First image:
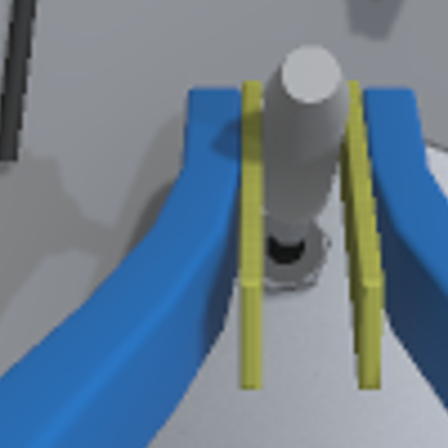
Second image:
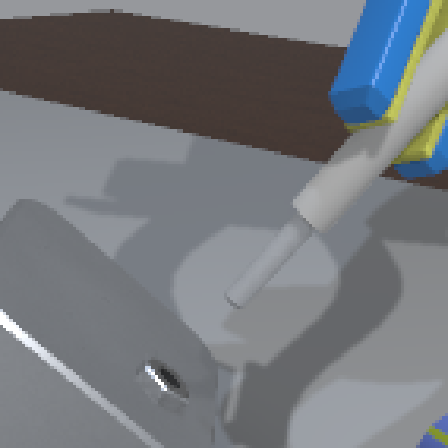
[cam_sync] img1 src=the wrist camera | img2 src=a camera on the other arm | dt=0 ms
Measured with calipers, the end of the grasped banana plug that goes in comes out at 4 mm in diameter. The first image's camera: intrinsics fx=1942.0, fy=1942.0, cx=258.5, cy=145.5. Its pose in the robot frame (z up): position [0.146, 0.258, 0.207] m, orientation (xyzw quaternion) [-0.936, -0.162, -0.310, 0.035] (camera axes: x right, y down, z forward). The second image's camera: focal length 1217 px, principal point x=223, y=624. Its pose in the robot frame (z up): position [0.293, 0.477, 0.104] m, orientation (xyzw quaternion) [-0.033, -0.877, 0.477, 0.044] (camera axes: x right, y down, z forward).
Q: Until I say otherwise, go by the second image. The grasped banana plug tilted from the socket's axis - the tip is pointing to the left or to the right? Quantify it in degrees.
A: 1° right
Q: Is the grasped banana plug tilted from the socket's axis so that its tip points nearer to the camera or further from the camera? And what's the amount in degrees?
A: 0°
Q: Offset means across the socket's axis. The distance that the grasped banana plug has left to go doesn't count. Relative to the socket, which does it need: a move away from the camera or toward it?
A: toward
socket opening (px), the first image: x=285, y=246
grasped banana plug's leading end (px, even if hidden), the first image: x=288, y=228
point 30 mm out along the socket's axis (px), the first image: x=289, y=186
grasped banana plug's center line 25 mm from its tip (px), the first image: x=296, y=173
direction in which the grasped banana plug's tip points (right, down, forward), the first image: [-0.02, 0.25, 0.97]
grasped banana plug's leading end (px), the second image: x=232, y=302
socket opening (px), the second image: x=169, y=377
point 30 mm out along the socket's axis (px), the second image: x=294, y=243
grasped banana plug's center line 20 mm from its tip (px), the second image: x=317, y=207
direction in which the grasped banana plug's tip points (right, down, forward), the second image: [-0.66, 0.62, 0.42]
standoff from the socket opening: 16.2 mm
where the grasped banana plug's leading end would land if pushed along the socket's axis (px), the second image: x=166, y=372
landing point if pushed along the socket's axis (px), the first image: x=286, y=257
